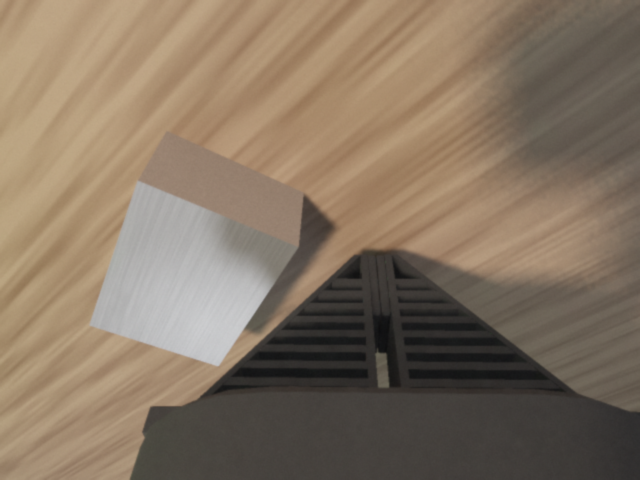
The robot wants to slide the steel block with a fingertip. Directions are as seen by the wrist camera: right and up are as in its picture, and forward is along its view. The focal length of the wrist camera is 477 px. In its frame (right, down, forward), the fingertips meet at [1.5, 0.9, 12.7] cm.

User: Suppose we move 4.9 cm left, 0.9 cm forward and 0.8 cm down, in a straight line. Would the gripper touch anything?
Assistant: Yes
